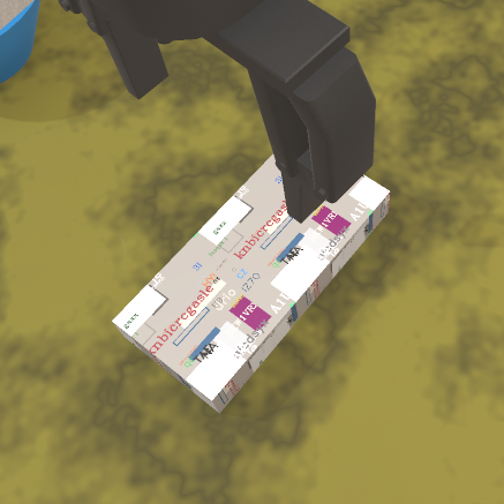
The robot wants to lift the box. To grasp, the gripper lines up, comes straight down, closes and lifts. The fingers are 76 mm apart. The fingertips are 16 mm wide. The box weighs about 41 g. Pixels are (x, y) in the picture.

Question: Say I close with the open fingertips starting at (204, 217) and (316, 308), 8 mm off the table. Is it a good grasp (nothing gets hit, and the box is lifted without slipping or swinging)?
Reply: Yes.
